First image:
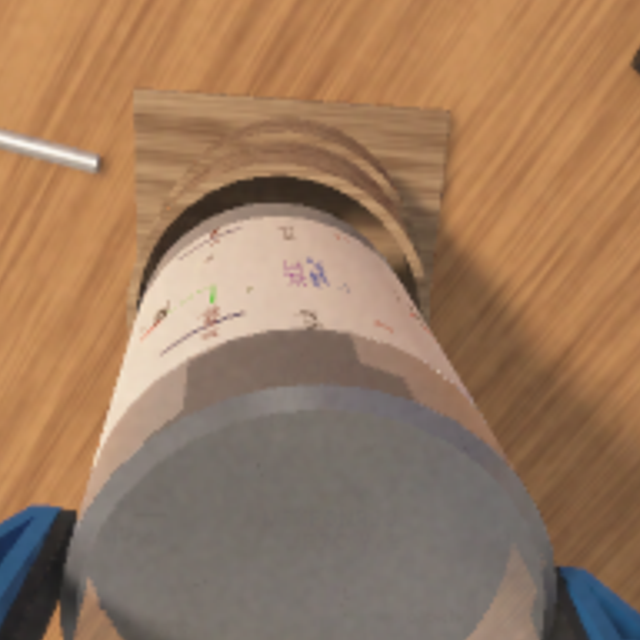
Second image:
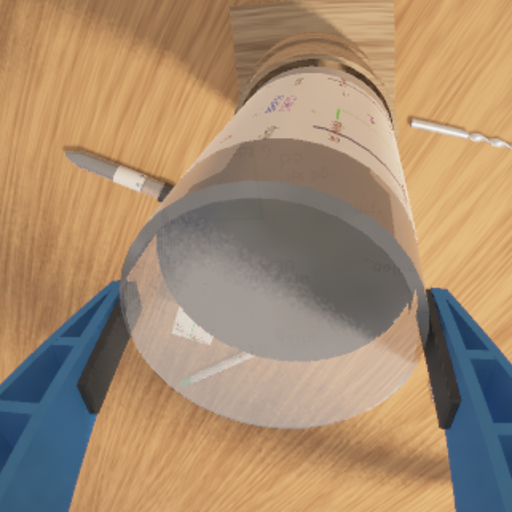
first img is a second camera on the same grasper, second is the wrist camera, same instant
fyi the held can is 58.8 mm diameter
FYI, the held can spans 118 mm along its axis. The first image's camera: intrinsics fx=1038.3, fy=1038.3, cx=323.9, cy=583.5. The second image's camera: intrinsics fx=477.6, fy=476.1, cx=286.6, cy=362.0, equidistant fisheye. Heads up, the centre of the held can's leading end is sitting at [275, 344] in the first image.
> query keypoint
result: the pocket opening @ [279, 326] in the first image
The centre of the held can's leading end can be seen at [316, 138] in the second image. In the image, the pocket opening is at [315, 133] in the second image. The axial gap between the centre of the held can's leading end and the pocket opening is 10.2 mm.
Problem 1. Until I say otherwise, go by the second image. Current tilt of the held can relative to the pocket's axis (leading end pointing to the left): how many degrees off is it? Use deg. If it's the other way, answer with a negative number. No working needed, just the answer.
-4
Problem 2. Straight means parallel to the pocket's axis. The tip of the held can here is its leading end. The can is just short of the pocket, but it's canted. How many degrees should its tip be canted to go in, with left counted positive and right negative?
+4°
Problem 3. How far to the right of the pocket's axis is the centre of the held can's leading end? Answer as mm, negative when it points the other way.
0.4
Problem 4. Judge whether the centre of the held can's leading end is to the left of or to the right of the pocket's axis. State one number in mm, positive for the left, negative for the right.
-0.4
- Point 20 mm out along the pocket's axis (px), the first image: [275, 352]
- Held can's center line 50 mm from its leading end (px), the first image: [286, 427]
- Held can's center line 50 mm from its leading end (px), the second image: [303, 187]
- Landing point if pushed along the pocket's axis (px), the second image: [316, 130]
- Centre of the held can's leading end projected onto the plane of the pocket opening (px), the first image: [276, 331]
